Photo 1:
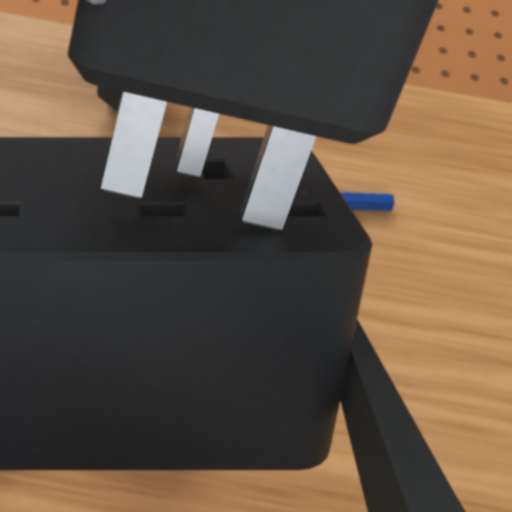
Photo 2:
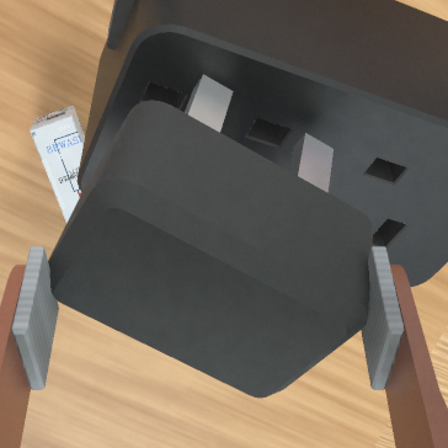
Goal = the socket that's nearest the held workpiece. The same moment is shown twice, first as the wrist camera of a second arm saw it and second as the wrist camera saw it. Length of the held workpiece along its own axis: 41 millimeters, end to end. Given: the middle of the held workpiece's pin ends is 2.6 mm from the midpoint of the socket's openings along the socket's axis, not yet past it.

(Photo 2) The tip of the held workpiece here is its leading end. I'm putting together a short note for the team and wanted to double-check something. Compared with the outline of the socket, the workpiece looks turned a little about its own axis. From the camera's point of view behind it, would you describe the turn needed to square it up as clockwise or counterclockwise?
Counterclockwise

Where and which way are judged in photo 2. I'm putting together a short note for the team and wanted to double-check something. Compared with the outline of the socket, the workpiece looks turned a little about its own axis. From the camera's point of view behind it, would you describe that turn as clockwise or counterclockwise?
Clockwise

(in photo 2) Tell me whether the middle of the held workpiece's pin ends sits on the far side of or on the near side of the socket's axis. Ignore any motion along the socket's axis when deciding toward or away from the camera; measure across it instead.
near side

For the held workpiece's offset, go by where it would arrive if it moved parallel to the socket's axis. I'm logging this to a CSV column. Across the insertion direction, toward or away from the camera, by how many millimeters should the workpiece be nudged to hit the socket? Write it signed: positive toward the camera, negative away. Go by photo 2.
-3

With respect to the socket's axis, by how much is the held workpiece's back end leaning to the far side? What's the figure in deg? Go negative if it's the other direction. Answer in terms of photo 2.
-4

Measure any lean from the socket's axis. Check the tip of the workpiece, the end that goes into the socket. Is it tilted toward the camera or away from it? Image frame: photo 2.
Away from it

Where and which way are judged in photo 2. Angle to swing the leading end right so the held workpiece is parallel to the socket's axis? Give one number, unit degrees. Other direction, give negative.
-11
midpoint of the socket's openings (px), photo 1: x=221, y=185
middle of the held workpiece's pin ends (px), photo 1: x=188, y=184
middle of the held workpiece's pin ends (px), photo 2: x=239, y=149
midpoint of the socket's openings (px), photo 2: x=198, y=149
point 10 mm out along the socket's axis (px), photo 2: x=197, y=185
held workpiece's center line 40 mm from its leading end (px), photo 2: x=195, y=309
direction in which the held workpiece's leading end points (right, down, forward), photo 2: [0.20, -0.65, 0.73]
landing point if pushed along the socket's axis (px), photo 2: x=239, y=140
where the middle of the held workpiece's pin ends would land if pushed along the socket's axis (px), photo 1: x=187, y=198

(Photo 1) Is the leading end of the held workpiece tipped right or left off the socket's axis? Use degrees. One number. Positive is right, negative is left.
-11

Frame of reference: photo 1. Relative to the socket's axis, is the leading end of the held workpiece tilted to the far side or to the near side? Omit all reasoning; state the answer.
near side

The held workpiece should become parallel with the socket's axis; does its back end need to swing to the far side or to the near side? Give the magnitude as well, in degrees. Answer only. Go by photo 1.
near side, 3°

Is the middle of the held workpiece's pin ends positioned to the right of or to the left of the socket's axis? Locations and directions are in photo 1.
left

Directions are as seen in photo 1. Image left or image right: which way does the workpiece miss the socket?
Image left
